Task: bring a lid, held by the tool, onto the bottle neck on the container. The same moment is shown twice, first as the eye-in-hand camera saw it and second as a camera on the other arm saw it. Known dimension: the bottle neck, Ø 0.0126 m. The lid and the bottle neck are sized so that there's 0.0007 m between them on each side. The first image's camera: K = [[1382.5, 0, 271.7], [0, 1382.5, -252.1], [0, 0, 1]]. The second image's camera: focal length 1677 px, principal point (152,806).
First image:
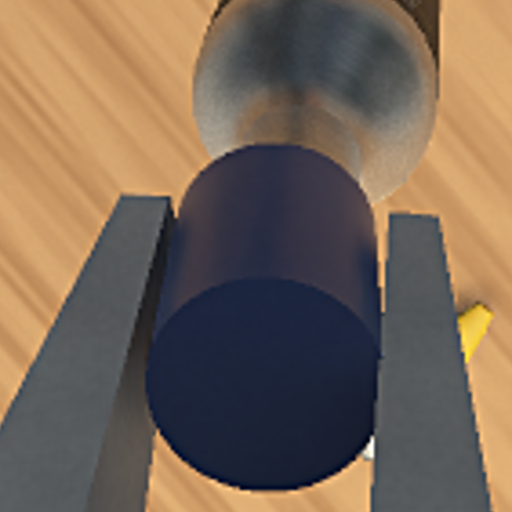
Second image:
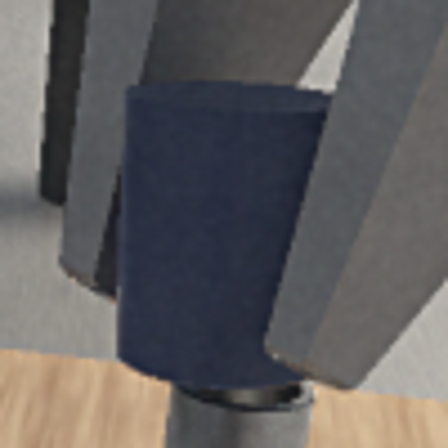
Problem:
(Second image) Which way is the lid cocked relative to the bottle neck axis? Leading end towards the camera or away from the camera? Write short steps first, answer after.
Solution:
If it were straight, the lid would be seen about 72° from end-on
It's seen about 75° from end-on
Its rear end leans 75 - 72 = 3° away from the camera, so its leading end points towards the camera
Answer: Towards

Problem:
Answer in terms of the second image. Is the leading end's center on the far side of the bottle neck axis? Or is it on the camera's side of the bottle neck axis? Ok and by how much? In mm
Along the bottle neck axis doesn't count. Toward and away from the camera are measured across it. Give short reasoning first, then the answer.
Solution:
The second image: leading end at (221,360), bottle neck at (244,383)
The first image: leading end at (275,234), bottle neck at (279,256)
Let g be the gap along the axis, d the offset away from the second image's camera, and s the offset to the right in the second image
s ≈ -2.2 mm
In the second image it looks 1.6 mm out along the axis: 0.95 g + 0.32 d = 1.6
In the first image it looks -0.8 mm across the axis (right is positive): 0.74 d - 0.67 s = -0.8
Solving: g = 2.7 mm, d = -3.1 mm
Answer: 3.1 mm to the camera's side

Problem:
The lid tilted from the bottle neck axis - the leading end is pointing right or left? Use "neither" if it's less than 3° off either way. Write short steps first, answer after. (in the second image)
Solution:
Leading end at (221,360)
20 mm back along its center line: (237,104)
If it were straight, that would be at (254,108)
The difference has a component of 17.8 px left
At about 12.86 px/mm, that's 17.8 / 12.86 = 1.4 mm
Its rear end leans asin(1.4 / 20) = 4° that way, so its leading end points right
Answer: Right
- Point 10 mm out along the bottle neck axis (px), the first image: (265,322)
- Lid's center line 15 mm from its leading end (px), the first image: (268,339)
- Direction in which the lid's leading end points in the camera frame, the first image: [0.04, -0.20, 0.98]
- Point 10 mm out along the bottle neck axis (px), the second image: (260,266)
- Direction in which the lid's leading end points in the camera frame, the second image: [-0.04, 0.87, 0.50]
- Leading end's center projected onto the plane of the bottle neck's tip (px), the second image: (216,391)
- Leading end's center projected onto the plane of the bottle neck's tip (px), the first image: (279,218)

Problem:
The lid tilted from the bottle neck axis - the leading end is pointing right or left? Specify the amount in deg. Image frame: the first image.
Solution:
5° left

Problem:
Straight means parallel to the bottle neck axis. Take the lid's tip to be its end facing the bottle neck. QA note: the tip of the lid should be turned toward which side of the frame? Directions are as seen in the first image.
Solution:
Right
